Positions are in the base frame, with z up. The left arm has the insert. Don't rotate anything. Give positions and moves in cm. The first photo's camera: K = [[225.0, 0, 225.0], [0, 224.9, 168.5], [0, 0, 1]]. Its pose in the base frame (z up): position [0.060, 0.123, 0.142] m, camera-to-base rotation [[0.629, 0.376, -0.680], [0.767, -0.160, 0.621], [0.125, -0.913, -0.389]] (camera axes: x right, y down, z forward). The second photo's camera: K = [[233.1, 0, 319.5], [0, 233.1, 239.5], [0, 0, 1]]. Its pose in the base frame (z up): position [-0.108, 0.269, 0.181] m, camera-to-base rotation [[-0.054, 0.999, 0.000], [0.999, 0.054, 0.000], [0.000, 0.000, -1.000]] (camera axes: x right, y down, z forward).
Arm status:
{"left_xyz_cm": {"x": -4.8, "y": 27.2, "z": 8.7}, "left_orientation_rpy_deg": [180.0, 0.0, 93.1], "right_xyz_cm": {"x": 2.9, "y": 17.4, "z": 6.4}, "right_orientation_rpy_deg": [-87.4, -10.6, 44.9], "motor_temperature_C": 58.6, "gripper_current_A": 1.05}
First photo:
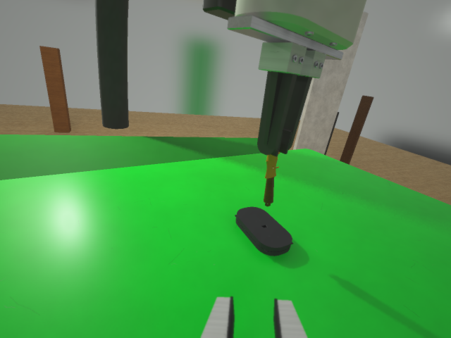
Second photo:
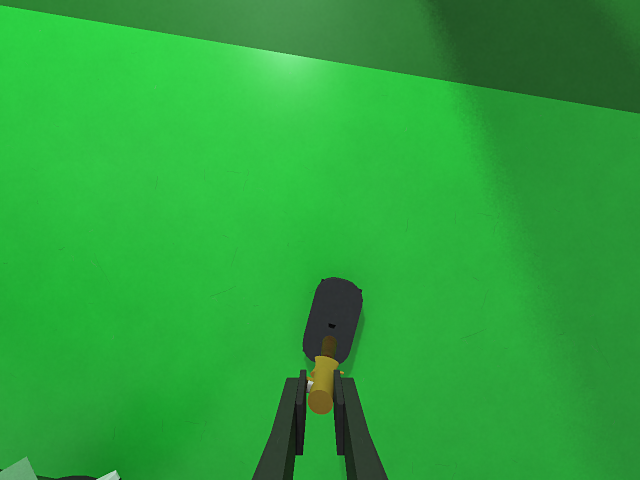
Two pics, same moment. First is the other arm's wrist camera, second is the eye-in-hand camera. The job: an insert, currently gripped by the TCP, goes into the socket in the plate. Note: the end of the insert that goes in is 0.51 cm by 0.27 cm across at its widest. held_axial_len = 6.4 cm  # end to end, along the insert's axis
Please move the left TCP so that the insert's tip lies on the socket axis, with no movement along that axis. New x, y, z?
{"x": -4.8, "y": 27.4, "z": 8.7}

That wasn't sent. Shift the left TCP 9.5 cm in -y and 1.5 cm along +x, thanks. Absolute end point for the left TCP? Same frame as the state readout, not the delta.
{"x": -3.3, "y": 17.7, "z": 8.7}

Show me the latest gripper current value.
1.05 A
